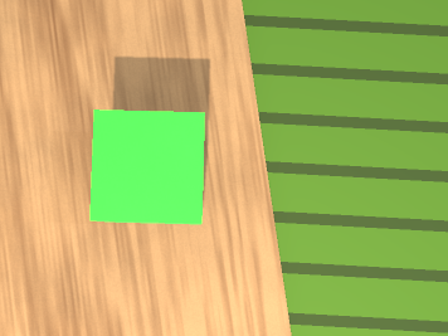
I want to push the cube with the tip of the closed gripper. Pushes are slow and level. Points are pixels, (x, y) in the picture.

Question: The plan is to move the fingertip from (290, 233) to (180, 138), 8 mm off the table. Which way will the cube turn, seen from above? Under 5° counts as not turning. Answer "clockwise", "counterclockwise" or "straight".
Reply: counterclockwise
